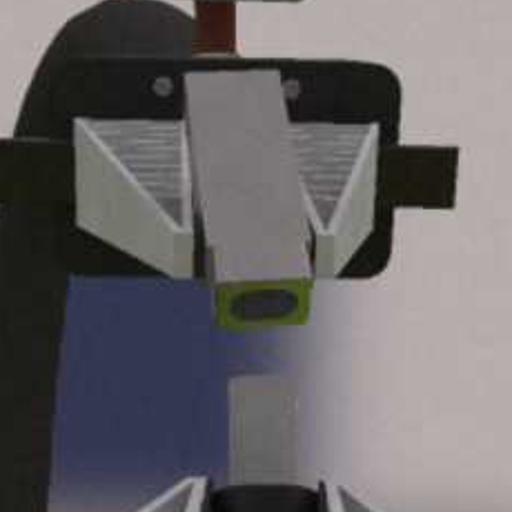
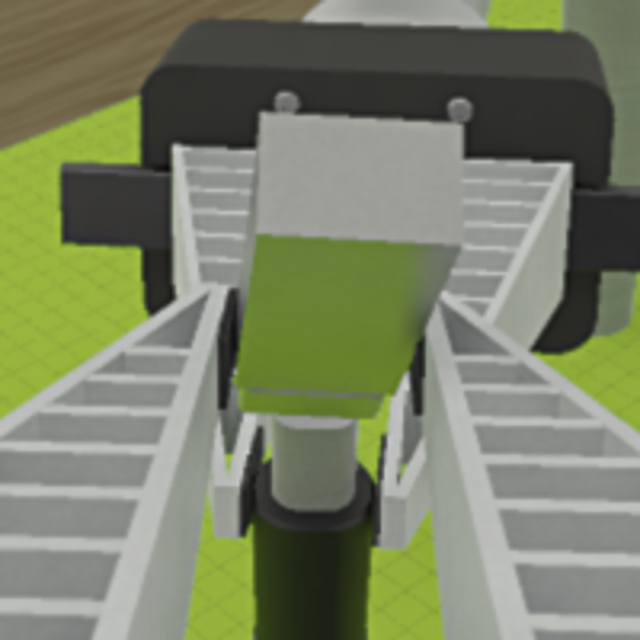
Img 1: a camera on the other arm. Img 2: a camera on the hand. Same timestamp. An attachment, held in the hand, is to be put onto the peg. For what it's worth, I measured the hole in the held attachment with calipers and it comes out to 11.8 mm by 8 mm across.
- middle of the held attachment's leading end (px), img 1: (263, 305)
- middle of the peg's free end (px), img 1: (263, 381)
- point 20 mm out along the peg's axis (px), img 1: (261, 263)
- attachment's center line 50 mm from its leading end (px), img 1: (231, 101)
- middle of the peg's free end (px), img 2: (314, 405)
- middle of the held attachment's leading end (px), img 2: (309, 366)
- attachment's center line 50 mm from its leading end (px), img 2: (359, 185)
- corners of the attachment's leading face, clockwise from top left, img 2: (242, 313), (379, 321), (377, 421), (238, 413)
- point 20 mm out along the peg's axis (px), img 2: (317, 300)
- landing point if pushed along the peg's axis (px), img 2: (308, 443)
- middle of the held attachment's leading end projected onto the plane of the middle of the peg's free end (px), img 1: (264, 391)
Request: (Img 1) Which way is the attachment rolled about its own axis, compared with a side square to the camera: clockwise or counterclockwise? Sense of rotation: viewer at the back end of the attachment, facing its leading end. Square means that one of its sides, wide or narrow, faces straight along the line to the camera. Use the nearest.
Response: counterclockwise
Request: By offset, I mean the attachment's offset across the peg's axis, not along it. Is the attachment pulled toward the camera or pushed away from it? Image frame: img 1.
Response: pushed
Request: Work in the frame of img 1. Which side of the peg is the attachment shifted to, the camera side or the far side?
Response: The far side, 5.8 mm.
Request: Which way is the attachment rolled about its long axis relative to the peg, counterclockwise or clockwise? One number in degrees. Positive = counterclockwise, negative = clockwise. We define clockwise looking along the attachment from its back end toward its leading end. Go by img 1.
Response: 1
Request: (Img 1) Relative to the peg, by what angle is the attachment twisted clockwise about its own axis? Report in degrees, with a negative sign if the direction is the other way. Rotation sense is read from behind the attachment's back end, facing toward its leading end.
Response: -1
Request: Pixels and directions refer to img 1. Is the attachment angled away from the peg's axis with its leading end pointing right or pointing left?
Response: right
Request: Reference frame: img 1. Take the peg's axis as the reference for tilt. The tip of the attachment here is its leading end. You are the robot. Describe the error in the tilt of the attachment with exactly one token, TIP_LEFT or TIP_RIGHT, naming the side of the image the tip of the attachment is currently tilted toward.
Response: TIP_RIGHT
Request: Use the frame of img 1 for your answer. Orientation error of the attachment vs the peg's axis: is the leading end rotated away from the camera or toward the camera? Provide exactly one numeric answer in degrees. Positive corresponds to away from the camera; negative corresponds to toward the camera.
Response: -19
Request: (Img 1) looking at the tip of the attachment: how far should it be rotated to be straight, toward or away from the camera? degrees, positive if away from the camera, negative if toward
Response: +19°
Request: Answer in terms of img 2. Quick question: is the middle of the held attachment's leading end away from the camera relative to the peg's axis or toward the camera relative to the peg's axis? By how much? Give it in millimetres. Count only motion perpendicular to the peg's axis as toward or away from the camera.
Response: toward, 5.8 mm
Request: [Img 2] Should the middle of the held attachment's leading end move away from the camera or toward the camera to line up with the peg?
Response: away
